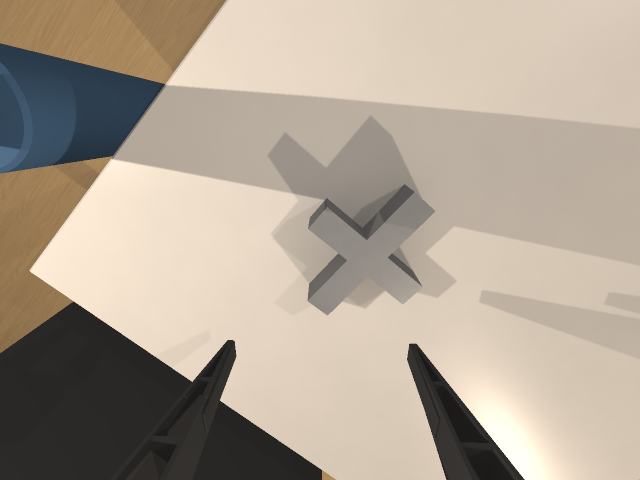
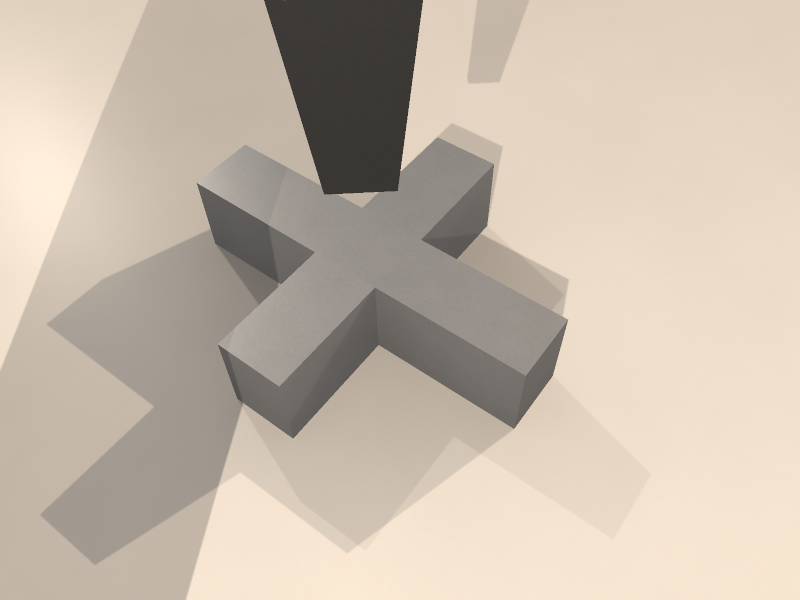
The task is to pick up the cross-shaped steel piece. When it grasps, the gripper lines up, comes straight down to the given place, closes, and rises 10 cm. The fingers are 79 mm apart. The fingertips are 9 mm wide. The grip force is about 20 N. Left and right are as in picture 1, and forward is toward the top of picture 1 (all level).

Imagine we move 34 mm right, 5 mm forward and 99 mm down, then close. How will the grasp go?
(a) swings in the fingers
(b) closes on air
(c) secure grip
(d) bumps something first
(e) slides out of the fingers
c

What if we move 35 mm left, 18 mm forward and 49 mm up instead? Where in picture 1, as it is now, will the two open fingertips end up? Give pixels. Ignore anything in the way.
(59, 414) and (334, 420)

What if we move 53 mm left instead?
(121, 347) and (292, 350)

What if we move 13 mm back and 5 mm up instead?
(235, 378) and (407, 382)

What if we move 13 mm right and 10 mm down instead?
(268, 333) and (429, 336)

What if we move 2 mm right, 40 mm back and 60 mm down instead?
(269, 334) and (382, 336)

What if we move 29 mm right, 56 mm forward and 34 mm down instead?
(301, 210) and (461, 212)

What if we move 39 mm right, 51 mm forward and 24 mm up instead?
(318, 274) and (566, 278)

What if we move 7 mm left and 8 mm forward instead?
(218, 333) and (395, 336)
